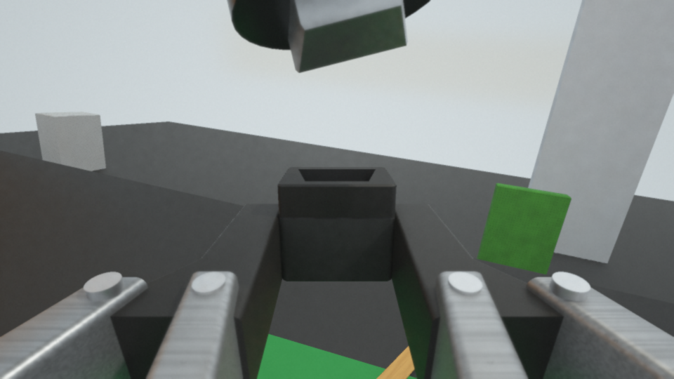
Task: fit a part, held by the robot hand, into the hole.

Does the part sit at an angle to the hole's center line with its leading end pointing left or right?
right
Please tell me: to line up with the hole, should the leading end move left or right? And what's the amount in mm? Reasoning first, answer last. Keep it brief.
Leading end at (352, 41), hole at (337, 174)
Gap along the axis ≈ 26.6 mm
Pushed straight in, it lands at (350, 204)
Its miss has a component of 13.5 px right
Scale that way ≈ 4.74 px/mm
Offset = 13.5 / 4.74 = 2.8 mm
Answer: 2.8 mm left
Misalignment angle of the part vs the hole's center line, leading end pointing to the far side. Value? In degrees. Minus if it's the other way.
-21
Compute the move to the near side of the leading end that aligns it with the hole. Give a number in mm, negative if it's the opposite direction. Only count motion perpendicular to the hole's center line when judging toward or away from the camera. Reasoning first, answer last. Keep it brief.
Leading end at (352, 41), hole at (337, 174)
Gap along the axis ≈ 26.6 mm
Pushed straight in, it lands at (350, 204)
Its miss has a component of 28.7 px to the near side
Scale that way ≈ 1.28 px/mm
Offset = 28.7 / 1.28 = 22.4 mm
Answer: -22.4
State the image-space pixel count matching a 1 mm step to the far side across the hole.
1.0
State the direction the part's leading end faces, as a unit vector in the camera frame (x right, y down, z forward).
[0.24, 0.97, -0.09]
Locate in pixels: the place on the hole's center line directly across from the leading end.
(337, 57)
